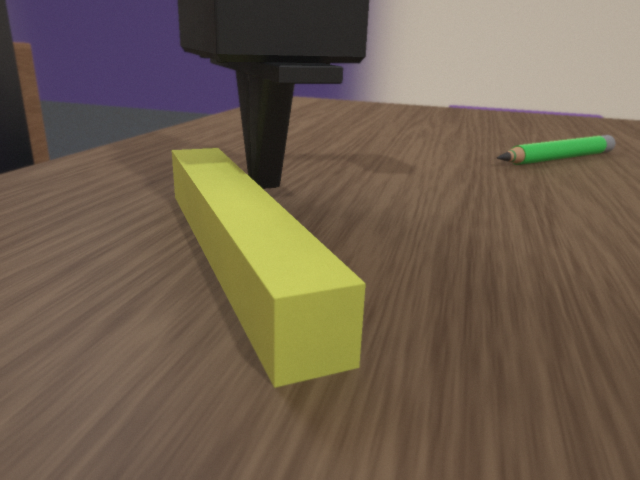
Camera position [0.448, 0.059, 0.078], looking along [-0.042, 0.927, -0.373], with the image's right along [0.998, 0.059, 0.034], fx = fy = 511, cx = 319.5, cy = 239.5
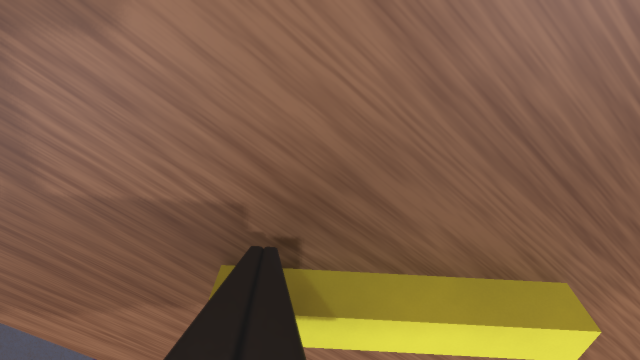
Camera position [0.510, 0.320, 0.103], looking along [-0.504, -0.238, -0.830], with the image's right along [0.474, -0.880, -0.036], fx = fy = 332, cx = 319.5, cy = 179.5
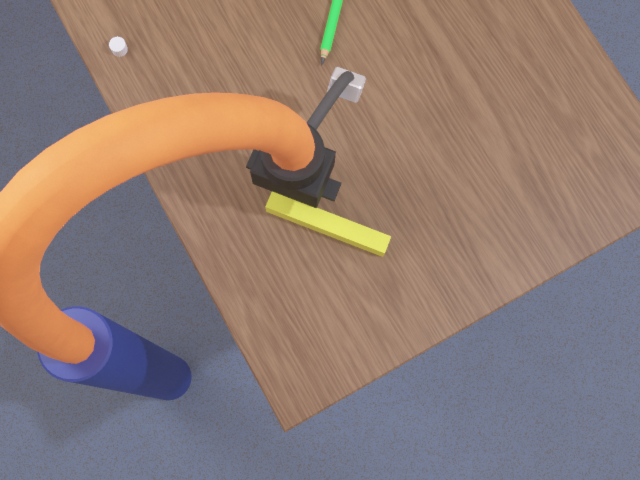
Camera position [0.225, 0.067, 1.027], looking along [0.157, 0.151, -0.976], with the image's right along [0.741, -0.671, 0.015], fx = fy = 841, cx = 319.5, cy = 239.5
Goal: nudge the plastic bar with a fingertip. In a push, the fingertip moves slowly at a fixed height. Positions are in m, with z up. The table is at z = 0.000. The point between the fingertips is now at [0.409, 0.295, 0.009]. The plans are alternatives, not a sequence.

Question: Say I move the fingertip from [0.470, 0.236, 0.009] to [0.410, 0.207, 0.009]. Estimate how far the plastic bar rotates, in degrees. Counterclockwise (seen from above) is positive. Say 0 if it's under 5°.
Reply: -20

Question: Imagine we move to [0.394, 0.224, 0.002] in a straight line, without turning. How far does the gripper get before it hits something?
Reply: About 0.016 m

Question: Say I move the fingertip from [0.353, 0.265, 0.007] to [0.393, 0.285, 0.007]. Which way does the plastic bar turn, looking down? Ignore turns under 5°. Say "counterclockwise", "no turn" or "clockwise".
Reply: clockwise

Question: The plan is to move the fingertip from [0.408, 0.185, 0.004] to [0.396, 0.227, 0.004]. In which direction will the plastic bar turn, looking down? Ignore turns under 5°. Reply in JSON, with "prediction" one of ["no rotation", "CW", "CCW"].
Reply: {"prediction": "no rotation"}

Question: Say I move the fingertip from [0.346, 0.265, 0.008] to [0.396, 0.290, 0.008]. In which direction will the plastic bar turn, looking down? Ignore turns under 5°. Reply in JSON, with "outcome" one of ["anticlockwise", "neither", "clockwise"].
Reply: {"outcome": "clockwise"}

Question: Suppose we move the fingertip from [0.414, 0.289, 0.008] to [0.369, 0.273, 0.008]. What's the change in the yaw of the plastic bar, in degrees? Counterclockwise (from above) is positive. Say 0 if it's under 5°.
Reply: 23

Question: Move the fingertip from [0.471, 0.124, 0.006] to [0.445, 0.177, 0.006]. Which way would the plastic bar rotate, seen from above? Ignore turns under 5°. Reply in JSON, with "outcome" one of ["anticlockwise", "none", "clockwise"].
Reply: {"outcome": "none"}

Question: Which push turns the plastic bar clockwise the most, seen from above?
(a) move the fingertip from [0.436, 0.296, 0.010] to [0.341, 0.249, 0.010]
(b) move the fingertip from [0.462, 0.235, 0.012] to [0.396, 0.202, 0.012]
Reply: (b)

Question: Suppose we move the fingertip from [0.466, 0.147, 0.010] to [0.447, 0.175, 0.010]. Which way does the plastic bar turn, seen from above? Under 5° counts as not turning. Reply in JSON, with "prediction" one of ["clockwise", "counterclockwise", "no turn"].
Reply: {"prediction": "no turn"}

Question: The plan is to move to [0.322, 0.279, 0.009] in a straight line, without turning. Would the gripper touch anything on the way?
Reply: Yes.

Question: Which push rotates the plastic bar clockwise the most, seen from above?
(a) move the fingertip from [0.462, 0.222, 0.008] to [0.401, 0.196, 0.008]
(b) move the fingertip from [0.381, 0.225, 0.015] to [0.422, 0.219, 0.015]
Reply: (a)
